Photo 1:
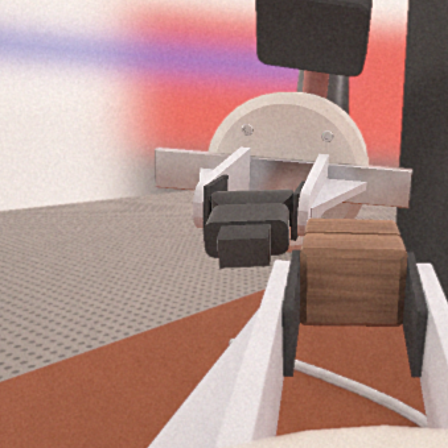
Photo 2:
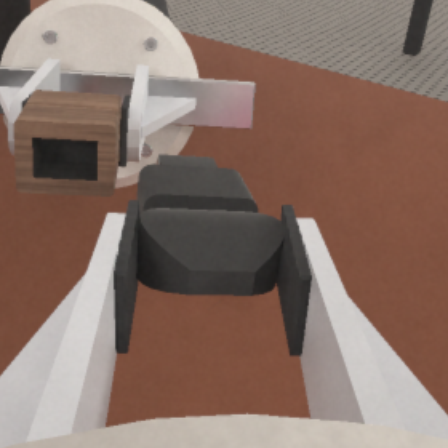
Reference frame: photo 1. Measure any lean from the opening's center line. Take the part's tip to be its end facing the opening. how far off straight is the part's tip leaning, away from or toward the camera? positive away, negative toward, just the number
+1.7°

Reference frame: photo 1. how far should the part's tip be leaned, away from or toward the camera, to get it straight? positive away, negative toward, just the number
-1.7°

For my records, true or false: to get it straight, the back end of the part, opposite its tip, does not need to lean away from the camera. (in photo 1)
False

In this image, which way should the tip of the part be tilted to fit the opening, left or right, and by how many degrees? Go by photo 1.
Left, 5.5 degrees

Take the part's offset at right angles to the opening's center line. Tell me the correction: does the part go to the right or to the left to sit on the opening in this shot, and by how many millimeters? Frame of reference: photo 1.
To the right, 25 millimeters

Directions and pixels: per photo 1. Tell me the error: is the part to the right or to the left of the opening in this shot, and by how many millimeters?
To the left, 25 millimeters

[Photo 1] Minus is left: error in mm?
-25 mm
